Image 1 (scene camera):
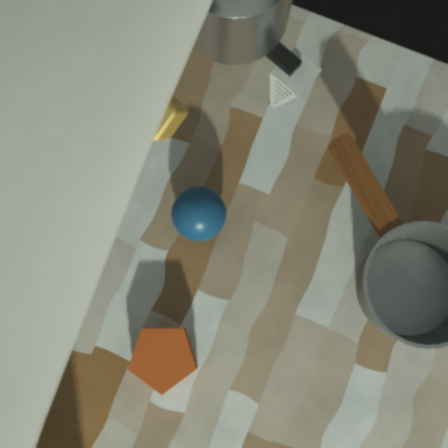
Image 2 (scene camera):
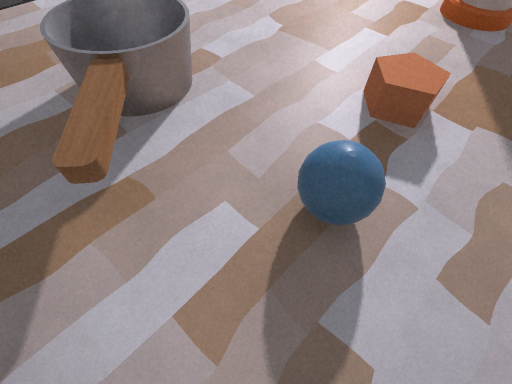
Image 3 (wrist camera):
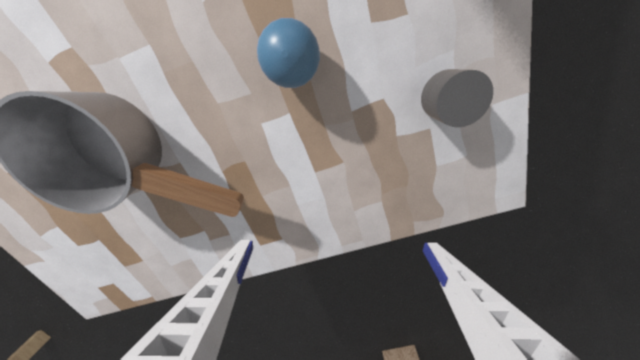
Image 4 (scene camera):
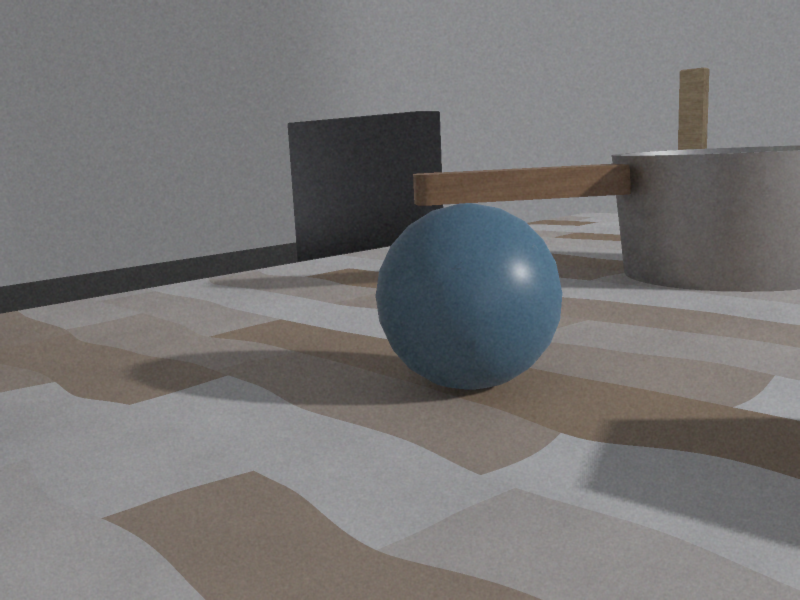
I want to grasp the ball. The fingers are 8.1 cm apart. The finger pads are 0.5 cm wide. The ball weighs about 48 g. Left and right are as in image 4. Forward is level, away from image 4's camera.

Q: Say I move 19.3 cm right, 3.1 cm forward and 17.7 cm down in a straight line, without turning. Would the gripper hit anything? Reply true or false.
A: true
